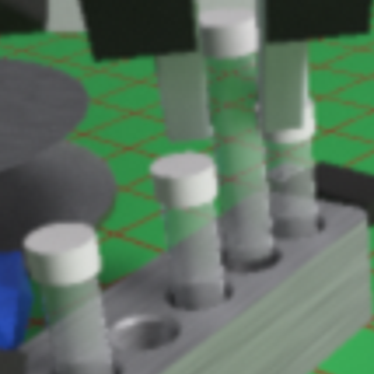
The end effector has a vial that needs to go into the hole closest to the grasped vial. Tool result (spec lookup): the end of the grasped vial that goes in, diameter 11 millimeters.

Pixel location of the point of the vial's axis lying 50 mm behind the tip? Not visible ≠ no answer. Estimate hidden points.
(226, 37)
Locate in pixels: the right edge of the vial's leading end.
(270, 250)
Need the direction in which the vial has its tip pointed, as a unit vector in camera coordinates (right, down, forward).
[0.06, 0.85, 0.53]
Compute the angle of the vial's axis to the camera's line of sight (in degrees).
65 degrees
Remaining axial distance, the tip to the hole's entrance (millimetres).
1.5 mm
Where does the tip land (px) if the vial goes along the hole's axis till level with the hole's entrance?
(249, 257)
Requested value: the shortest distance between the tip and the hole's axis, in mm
0.3 mm
